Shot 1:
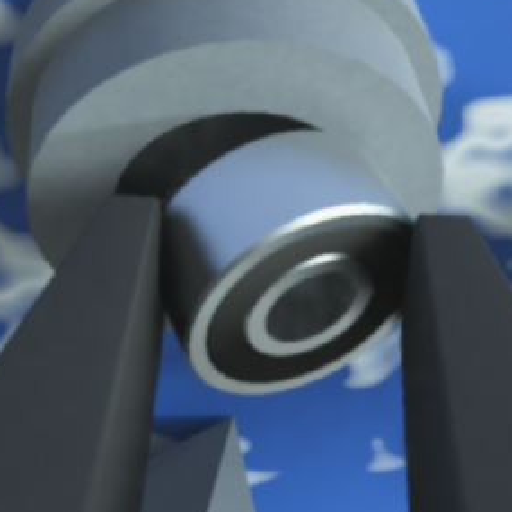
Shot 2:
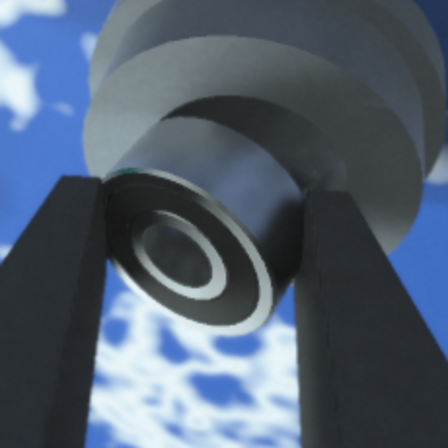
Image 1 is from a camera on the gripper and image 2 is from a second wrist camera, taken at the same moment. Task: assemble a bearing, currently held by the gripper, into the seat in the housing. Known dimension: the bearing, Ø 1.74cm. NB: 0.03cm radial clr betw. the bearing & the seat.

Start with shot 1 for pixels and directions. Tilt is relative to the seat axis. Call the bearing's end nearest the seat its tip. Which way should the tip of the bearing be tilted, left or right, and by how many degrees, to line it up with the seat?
Right, 16.7 degrees

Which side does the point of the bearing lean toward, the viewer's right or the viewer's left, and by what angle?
The viewer's left, 16.7°

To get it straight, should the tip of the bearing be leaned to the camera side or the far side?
Lean it 2.8° to the far side.

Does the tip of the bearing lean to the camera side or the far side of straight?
It leans to the camera side, by 2.8°.

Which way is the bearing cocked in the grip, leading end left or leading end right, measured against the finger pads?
left

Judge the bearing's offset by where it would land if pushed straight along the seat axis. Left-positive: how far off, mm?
-1.8 mm

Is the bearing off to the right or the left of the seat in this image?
The right
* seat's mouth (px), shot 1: (236,204)
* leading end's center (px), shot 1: (265,226)
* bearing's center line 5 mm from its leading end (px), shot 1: (296,281)
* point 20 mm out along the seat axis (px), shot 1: (272,464)
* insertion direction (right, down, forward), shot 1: [-0.06, -0.59, 0.80]
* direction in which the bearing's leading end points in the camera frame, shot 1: [-0.35, -0.56, 0.75]
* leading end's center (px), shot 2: (218,200)
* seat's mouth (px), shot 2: (243,173)
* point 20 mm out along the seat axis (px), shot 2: (198,372)
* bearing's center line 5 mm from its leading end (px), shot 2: (190,238)
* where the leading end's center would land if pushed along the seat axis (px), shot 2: (224,176)
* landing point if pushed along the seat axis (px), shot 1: (260,195)
